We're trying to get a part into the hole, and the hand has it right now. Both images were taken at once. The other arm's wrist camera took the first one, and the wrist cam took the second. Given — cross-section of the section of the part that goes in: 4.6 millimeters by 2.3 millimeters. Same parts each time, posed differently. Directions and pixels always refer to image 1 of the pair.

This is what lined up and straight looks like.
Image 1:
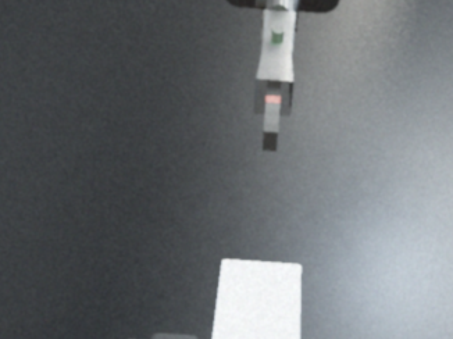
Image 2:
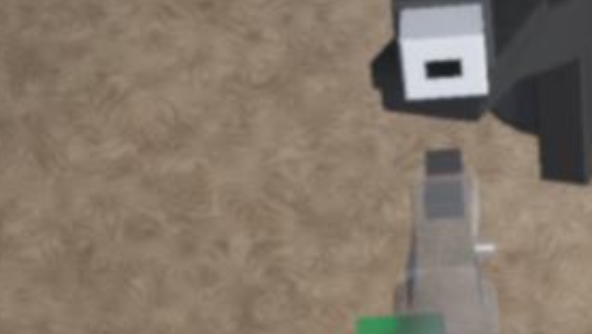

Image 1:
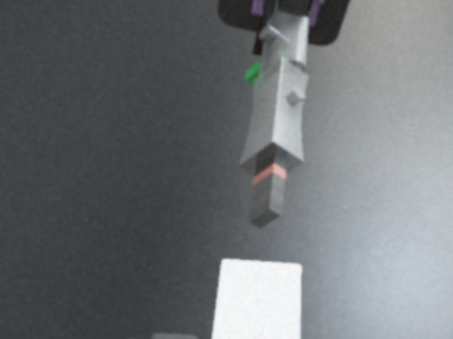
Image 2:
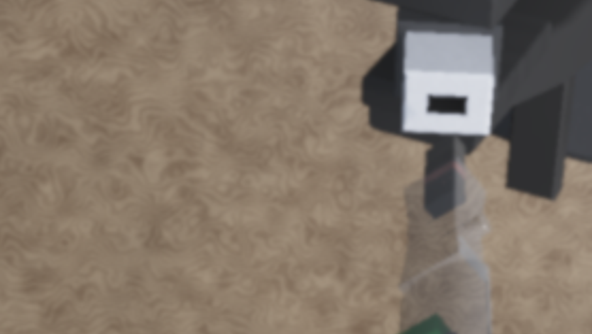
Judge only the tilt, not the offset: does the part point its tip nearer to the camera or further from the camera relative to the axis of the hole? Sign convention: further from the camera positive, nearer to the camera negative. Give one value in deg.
0
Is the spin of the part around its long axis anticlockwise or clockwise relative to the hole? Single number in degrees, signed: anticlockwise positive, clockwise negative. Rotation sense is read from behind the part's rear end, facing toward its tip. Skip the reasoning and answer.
38
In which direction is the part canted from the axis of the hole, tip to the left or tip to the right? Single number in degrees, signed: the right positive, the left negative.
-2
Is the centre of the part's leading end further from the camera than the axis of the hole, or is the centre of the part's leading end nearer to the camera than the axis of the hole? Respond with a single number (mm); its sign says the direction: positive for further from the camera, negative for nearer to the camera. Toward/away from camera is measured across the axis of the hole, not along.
0.3
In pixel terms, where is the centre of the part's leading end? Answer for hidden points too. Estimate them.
(264, 218)
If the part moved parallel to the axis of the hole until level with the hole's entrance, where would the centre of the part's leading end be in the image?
(259, 287)
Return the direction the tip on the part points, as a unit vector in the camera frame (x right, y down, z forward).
[-0.07, 0.63, -0.77]
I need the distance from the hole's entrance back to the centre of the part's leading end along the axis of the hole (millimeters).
10.4 mm
